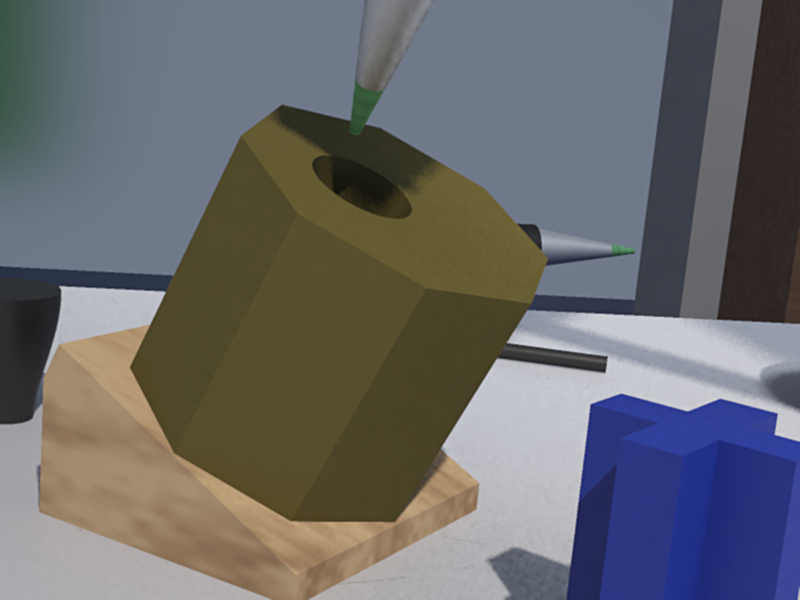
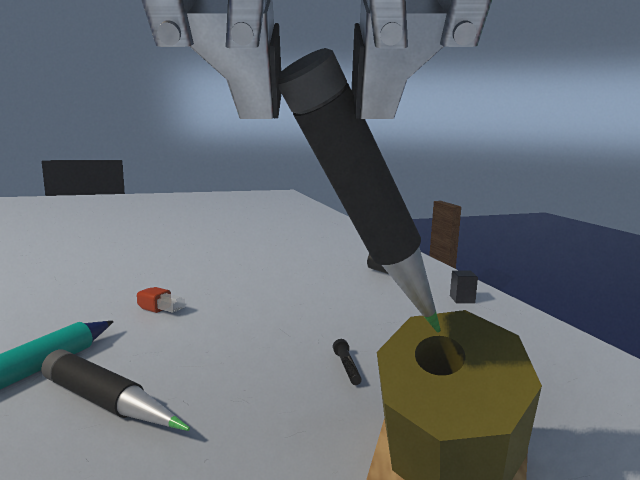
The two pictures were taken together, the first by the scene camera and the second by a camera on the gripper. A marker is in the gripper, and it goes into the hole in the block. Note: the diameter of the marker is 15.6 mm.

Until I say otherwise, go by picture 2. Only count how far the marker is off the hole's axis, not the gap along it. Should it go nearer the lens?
Yes
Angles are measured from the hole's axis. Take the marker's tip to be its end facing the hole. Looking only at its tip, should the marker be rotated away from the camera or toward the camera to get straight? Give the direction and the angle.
Away from the camera, 1.8°
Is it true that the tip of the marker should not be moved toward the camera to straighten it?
Yes
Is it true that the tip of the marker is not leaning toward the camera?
No
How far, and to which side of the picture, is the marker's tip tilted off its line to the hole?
19.3° to the right
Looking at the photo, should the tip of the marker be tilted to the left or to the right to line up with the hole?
To the left.
